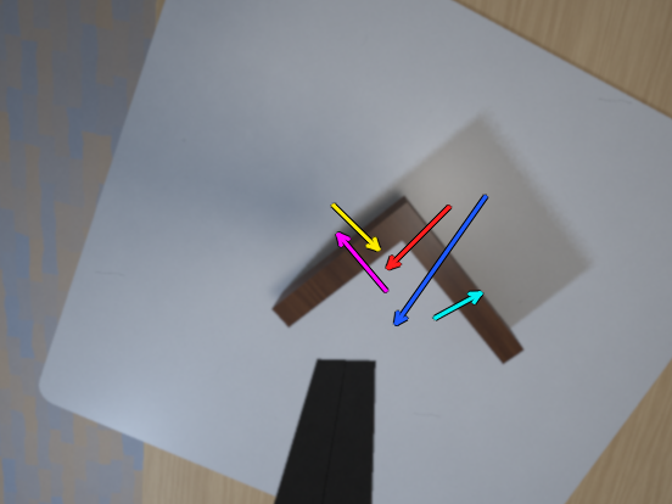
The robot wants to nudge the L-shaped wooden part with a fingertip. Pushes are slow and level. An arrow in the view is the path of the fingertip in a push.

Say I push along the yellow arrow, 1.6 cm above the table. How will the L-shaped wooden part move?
It slides along with almost no turn.
